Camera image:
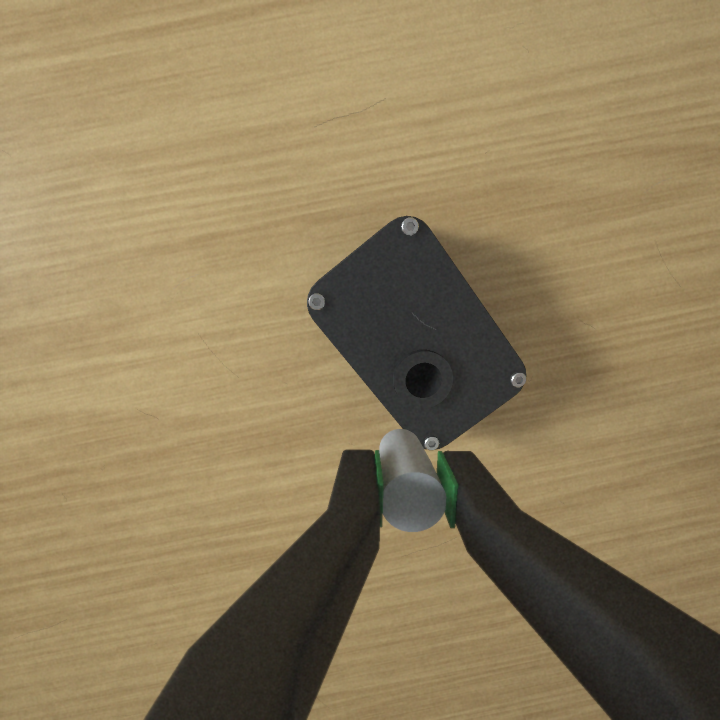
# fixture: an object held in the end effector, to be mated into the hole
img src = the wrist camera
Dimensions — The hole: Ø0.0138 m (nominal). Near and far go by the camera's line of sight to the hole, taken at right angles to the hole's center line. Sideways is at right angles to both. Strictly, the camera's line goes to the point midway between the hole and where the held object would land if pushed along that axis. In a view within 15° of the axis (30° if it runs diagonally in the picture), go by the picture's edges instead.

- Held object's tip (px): [399, 448]
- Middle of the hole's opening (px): [423, 380]
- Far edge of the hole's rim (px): [431, 395]
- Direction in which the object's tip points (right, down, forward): [-0.01, -0.21, 0.98]
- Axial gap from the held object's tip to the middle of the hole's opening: 39.5 mm
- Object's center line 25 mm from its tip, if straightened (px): [417, 499]
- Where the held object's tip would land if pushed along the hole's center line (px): [383, 400]
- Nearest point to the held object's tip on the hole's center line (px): [453, 421]

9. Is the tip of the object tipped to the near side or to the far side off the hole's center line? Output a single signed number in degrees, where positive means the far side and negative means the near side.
3

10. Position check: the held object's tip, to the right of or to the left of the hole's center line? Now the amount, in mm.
Left, 16.9 mm

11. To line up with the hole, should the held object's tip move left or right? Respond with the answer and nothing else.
Right
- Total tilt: 3°
